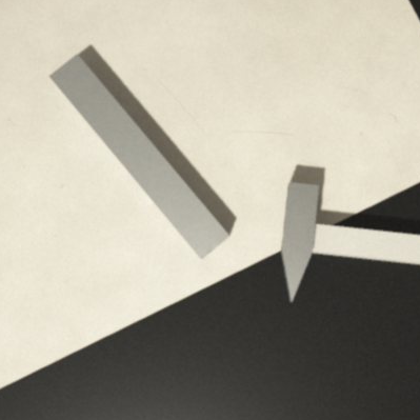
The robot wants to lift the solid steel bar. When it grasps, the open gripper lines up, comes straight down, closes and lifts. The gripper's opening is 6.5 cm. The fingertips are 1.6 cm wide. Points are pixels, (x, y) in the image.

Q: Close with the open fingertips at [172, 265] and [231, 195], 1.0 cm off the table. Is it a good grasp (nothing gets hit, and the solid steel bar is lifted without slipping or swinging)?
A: No.
